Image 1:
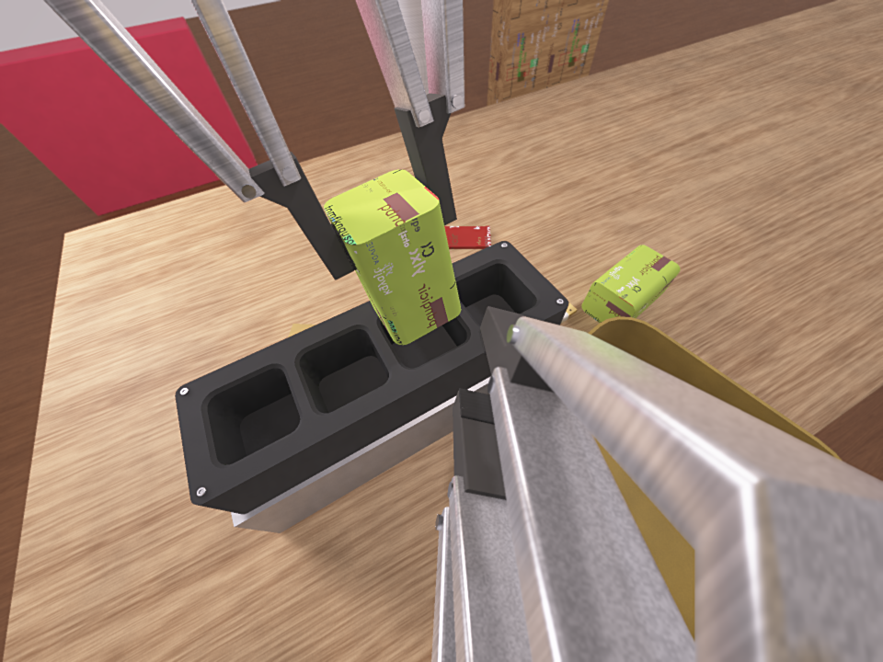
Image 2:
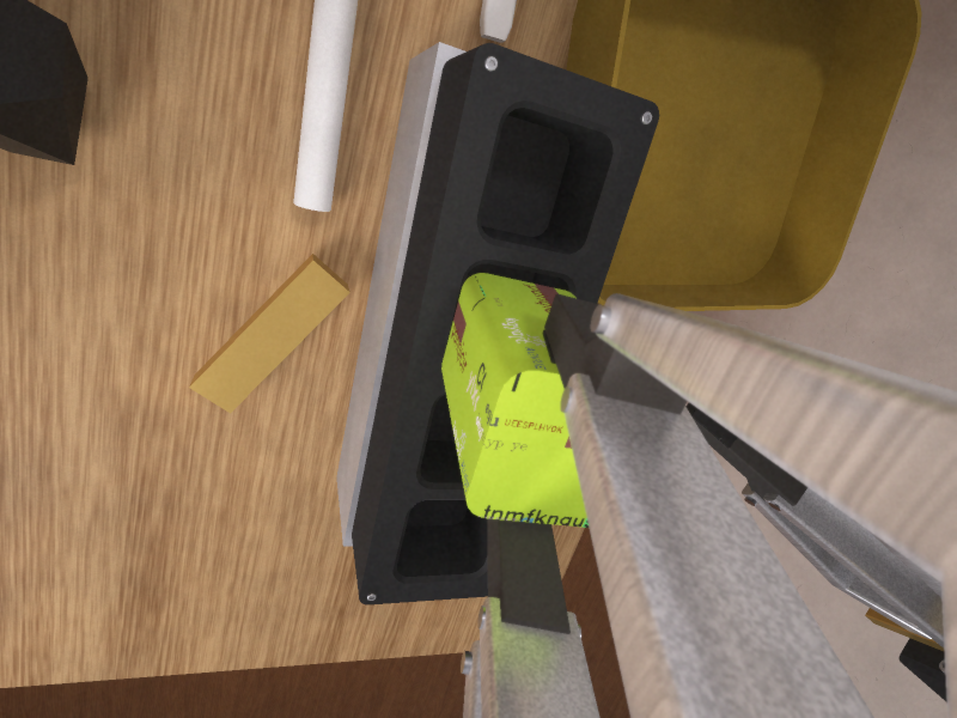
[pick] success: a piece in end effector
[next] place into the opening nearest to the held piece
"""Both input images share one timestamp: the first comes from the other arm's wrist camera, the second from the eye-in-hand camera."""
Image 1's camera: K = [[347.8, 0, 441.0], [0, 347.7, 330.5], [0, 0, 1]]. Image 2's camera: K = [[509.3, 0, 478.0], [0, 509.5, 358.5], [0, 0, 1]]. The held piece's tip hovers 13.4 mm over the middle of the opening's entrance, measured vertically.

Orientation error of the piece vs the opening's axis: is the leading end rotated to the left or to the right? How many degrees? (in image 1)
right, 7.1 deg
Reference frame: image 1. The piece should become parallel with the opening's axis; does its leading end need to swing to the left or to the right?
left
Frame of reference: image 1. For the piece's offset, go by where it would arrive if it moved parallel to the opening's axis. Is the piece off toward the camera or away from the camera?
away from the camera
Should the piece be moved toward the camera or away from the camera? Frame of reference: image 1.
toward the camera
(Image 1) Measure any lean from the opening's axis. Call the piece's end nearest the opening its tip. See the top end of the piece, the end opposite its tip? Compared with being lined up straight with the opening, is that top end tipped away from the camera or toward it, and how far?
Away from the camera, 5.6 degrees.
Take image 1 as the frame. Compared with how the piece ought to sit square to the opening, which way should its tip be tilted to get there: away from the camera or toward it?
Away from the camera
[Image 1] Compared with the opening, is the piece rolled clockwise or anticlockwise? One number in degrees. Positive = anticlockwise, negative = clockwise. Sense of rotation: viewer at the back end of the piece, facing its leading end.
0.0
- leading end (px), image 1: (415, 307)
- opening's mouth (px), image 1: (422, 326)
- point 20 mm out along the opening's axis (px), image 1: (419, 307)
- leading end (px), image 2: (509, 337)
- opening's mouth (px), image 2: (510, 326)
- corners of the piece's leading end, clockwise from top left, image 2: (466, 268), (583, 294), (545, 396), (437, 379)
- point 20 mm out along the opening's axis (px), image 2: (531, 346)
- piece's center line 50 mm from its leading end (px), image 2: (546, 414)
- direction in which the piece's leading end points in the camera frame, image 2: [-0.15, -0.45, 0.88]
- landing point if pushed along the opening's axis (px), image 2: (496, 324)
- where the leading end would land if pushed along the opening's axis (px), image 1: (418, 320)
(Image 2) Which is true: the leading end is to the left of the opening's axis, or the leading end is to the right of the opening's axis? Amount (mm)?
left, 5.8 mm
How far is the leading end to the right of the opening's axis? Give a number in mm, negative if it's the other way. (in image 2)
-5.8
